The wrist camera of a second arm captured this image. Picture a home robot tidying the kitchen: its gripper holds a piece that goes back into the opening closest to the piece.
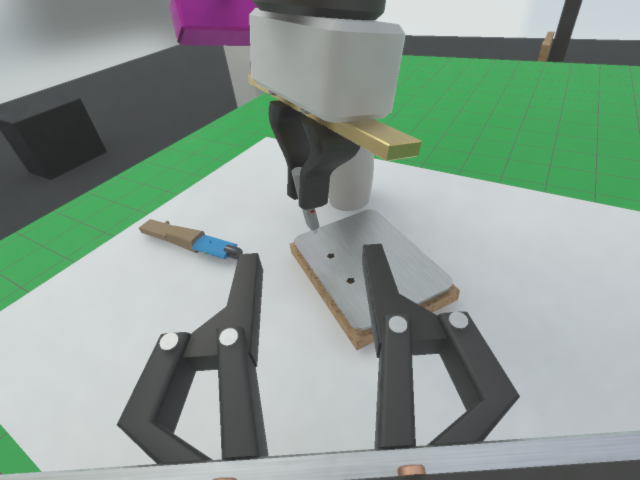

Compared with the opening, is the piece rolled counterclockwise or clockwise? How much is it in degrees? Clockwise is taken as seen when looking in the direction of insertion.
Can't tell exactly from this view: somewhere between 12 degrees clockwise and 37 degrees counterclockwise. I'd look again from closer, or from another side.
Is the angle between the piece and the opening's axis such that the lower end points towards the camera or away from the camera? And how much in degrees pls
3 degrees away
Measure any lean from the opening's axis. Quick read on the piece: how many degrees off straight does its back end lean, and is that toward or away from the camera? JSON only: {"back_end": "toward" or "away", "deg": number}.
{"back_end": "toward", "deg": 3}
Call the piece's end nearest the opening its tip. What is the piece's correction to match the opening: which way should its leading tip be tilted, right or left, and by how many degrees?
Left, 6 degrees
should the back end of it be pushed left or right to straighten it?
right
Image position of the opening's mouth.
(330, 255)
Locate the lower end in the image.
(314, 231)
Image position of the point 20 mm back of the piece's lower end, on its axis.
(307, 205)
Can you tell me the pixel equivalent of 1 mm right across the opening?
1.6
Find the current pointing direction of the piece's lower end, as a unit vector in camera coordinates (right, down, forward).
[0.19, 0.71, 0.68]
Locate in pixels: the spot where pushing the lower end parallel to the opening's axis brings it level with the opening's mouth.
(317, 256)
